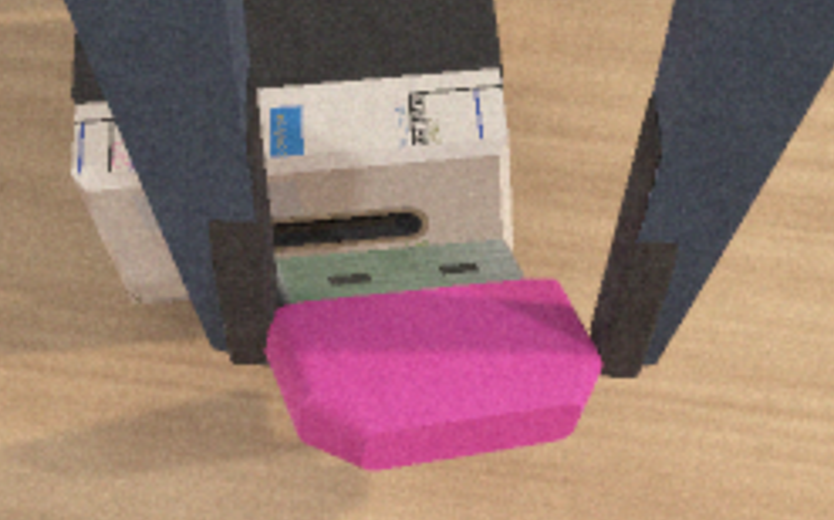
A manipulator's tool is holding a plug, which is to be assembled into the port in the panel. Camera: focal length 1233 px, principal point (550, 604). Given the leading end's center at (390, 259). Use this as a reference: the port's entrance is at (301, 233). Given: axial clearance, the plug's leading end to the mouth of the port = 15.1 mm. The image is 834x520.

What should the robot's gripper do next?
Tilt the plug's back end 16° to the left and 5° further from the camera, pivoting on its leading end. Roll it 17° anticlockwise, as seen from its back end. Shift the plug 11.4 mm to the left and 11.8 mm further from the camera. Then guide it straight in.

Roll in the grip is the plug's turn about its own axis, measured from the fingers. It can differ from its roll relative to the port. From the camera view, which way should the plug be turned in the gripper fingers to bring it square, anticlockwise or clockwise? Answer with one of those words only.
anticlockwise

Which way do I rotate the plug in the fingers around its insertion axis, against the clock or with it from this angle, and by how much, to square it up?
Against the clock, 8°

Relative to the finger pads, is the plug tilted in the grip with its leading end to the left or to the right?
left
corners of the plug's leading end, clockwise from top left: (266, 257), (508, 237), (501, 261), (264, 283)
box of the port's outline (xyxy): [177, 210, 421, 256]
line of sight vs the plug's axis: 47°
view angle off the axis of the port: 48°
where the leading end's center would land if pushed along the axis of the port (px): (383, 169)
